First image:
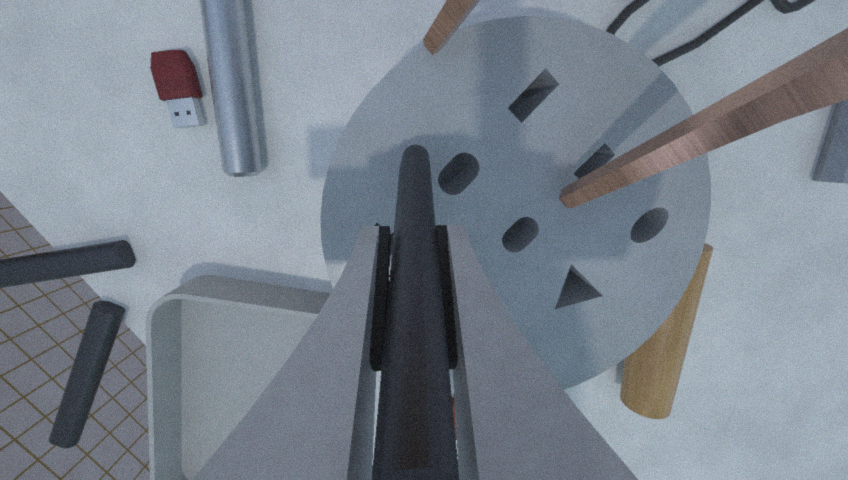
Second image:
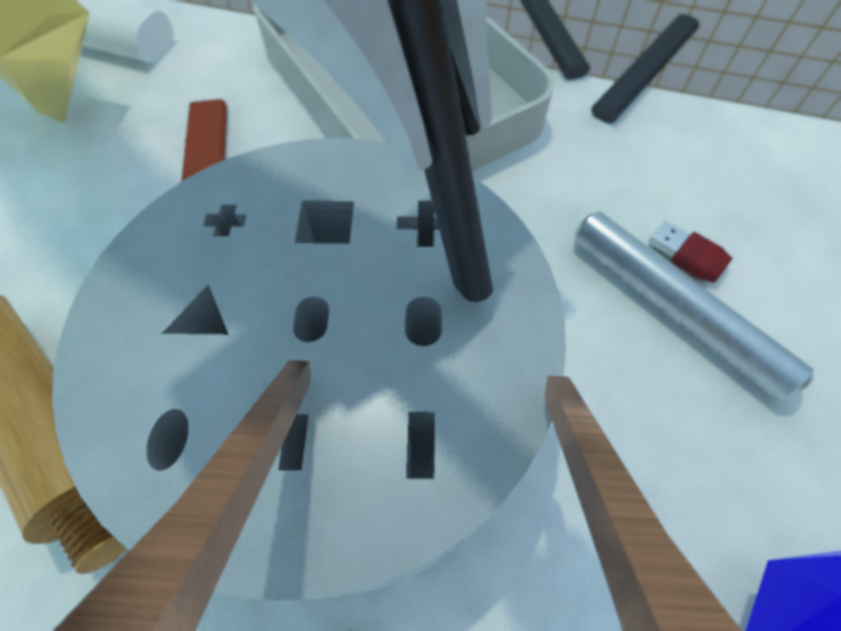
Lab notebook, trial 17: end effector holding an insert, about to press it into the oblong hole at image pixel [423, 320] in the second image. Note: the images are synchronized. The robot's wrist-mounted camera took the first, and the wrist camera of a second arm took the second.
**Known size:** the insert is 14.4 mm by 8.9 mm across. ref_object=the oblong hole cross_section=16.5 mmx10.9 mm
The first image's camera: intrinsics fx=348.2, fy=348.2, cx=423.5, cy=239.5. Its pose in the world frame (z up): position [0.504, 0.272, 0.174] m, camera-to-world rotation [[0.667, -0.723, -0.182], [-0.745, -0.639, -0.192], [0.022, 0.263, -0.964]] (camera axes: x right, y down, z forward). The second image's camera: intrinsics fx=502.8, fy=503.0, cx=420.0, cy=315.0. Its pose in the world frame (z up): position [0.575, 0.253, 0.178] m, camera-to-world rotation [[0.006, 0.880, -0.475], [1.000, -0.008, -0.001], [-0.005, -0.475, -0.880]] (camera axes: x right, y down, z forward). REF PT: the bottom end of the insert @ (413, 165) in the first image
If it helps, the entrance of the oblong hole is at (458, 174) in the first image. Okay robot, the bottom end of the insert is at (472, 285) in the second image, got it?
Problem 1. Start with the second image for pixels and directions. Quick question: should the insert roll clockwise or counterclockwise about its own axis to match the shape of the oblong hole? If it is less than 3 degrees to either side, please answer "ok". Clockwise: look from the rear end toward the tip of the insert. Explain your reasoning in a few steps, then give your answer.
Across its tip, its midline runs from (459, 292) to (485, 278)
Matched to the oblong hole, that would run from (457, 287) to (488, 283)
So it's rolled about 29° counterclockwise
Answer: Clockwise
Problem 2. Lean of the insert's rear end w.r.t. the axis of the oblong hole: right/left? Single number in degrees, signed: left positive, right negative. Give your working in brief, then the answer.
Tip at (472, 285)
50 mm back along its center line: (437, 123)
If it were straight, that would be at (494, 154)
The difference has a component of 59.4 px left
At about 4.78 px/mm, that's 59.4 / 4.78 = 12.4 mm
Its rear end leans asin(12.4 / 50) = 14° that way, so its tip points right
Answer: 14
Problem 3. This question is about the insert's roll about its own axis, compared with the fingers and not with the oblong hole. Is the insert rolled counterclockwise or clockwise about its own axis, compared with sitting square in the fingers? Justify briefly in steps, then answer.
Across its tip, its midline runs from (459, 292) to (485, 278)
Square in the fingers, that would run from (461, 294) to (483, 276)
So it's rolled about 15° clockwise
Answer: Clockwise
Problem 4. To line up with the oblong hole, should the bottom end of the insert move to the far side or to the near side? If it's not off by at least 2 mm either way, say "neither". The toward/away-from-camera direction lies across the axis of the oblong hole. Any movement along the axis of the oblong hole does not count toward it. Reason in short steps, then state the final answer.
Tip at (472, 285), oblong hole at (423, 320)
Gap along the axis ≈ 6.4 mm
Pushed straight in, it lands at (470, 296)
Its miss has a component of 28.1 px to the far side
Scale that way ≈ 2.95 px/mm
Offset = 28.1 / 2.95 = 9.5 mm
Answer: Near side
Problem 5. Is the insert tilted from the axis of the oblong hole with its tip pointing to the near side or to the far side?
Near side
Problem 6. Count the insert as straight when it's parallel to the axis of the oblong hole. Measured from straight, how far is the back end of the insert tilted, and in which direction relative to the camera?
13°, away from the camera
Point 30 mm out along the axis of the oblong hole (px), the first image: (471, 182)
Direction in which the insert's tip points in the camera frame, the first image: [-0.02, -0.57, 0.82]
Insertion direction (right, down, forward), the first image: [-0.02, -0.26, 0.96]
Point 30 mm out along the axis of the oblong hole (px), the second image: (423, 262)
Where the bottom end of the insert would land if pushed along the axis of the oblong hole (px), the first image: (414, 164)
